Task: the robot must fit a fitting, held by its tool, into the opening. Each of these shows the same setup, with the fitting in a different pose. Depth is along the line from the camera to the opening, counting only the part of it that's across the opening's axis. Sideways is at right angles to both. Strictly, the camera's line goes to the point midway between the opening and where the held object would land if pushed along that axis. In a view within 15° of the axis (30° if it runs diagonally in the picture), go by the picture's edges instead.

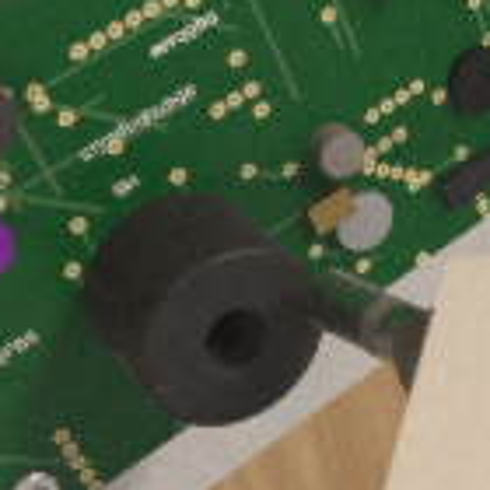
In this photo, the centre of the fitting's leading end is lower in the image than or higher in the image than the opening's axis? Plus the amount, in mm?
higher, 8.5 mm

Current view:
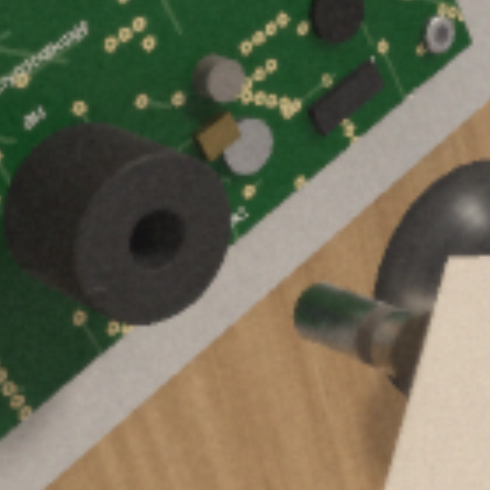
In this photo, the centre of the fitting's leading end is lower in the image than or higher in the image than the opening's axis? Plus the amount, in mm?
higher, 0.2 mm

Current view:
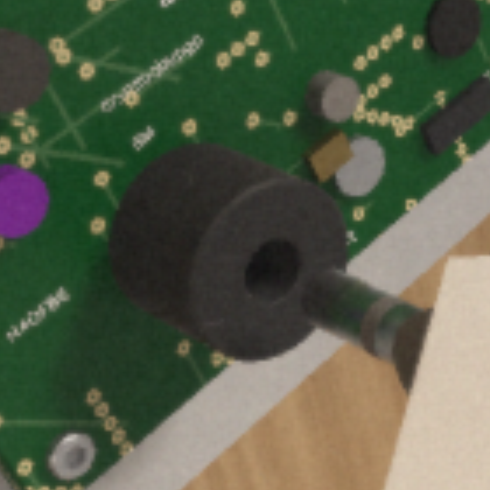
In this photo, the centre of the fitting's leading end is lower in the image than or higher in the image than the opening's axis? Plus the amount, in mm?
0.0 mm

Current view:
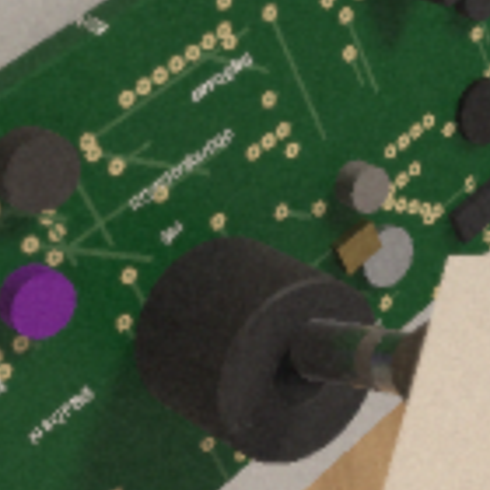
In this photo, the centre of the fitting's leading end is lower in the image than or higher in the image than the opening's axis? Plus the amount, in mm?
higher, 2.4 mm

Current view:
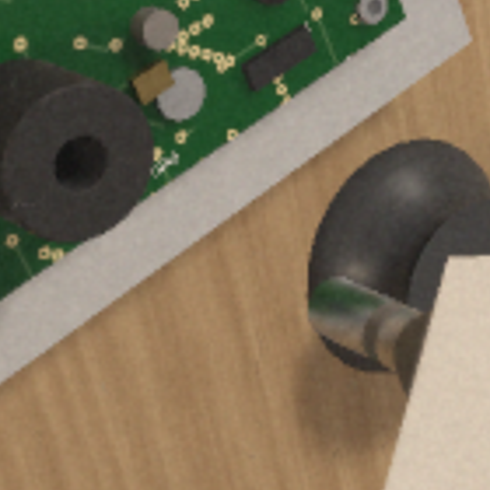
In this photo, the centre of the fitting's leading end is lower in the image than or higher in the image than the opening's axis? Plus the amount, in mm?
lower, 2.2 mm

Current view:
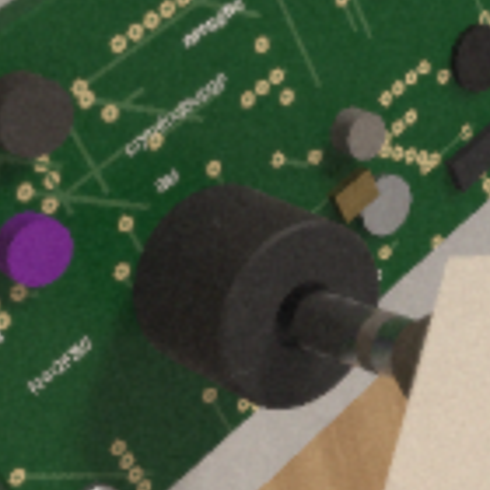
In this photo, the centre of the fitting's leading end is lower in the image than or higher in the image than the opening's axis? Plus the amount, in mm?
higher, 0.1 mm

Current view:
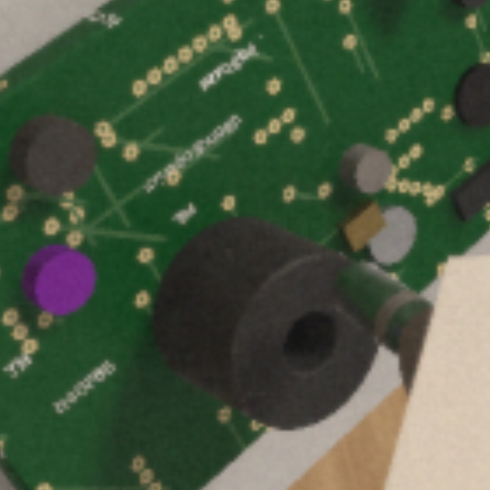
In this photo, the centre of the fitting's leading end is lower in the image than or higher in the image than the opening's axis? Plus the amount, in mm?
higher, 6.7 mm

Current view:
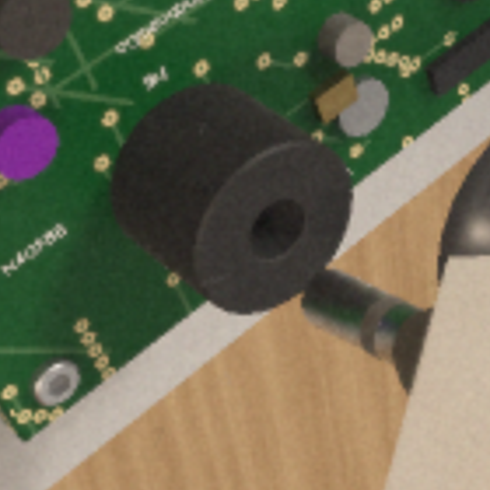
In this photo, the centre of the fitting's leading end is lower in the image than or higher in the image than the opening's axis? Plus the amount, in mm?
lower, 2.5 mm
